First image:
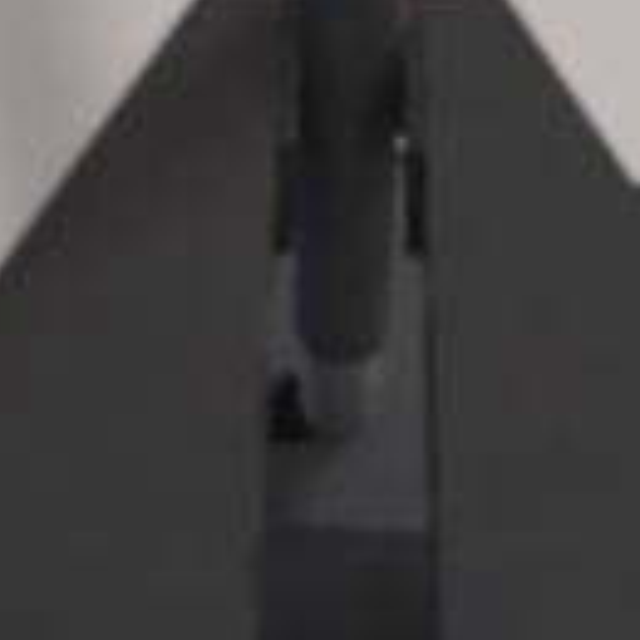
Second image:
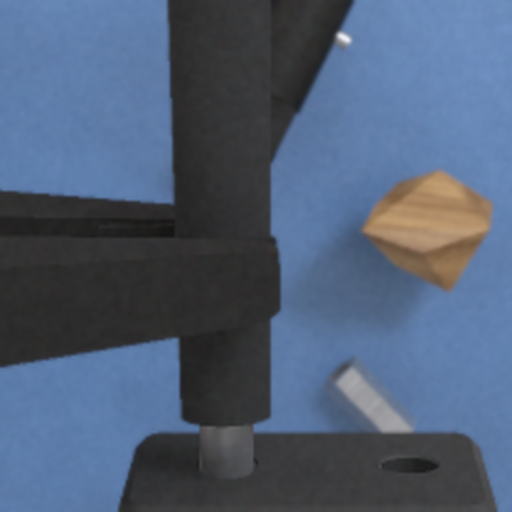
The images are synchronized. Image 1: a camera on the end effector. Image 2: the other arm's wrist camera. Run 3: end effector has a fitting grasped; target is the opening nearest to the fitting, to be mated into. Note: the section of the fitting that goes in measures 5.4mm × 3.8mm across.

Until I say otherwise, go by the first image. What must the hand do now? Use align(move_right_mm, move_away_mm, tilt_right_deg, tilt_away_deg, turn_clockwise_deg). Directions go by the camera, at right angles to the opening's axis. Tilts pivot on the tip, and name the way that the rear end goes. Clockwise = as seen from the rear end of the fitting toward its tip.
align(-2.3, 0.2, -1, -1, 7)
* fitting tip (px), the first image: (338, 405)
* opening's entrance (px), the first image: (294, 406)
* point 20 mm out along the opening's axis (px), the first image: (295, 92)
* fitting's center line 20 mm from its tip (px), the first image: (350, 88)
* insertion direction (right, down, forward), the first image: [-0.01, 0.88, 0.47]
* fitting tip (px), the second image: (227, 471)
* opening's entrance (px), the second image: (226, 463)
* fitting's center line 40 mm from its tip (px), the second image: (220, 55)
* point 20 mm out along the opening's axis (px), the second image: (221, 271)
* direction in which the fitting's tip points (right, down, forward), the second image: [-0.01, 0.89, 0.45]
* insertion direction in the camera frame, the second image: [0.00, 0.90, 0.44]
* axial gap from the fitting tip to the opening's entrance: 0.2 mm
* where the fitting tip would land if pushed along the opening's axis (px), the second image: (227, 473)
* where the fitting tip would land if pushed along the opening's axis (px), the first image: (338, 408)

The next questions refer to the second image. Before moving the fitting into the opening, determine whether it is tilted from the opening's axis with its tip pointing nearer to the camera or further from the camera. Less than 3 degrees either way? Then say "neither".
neither
